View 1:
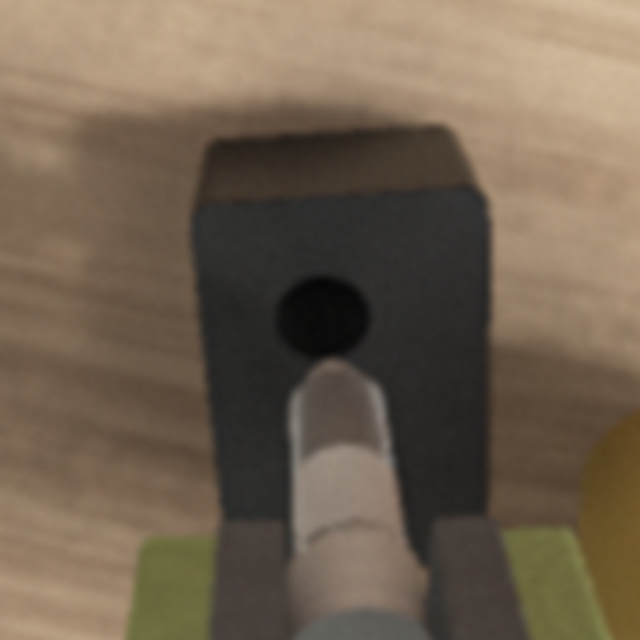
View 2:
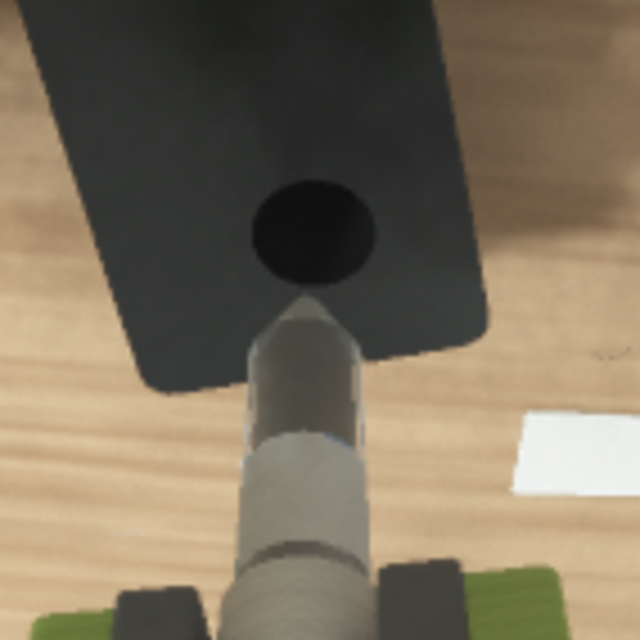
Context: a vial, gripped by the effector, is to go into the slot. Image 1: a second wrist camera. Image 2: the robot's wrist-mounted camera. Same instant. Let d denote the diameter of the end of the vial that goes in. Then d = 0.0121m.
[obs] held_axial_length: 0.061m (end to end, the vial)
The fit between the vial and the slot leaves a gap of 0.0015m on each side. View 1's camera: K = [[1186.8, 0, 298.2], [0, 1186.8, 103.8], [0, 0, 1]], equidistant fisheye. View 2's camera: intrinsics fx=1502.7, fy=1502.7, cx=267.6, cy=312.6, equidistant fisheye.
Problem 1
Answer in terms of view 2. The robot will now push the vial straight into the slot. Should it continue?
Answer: Yes. It's lined up and straight, so guide it straight in.
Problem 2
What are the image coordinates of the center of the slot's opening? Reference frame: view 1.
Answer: (322, 318)
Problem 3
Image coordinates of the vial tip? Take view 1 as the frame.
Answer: (333, 368)
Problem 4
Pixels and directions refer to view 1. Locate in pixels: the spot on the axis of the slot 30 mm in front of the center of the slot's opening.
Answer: (331, 420)
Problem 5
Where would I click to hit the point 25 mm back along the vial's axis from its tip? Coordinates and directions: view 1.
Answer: (342, 465)
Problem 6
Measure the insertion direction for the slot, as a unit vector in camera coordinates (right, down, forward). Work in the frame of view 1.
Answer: [-0.02, -0.28, 0.96]
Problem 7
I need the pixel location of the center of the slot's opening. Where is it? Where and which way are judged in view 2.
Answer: (313, 234)
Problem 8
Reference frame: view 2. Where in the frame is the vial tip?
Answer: (305, 307)
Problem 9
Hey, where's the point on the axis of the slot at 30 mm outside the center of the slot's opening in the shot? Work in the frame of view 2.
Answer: (313, 383)
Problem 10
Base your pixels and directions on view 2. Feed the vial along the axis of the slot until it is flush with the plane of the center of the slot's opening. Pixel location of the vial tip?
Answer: (306, 234)
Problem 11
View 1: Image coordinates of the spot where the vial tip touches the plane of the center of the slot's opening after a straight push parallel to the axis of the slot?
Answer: (328, 319)
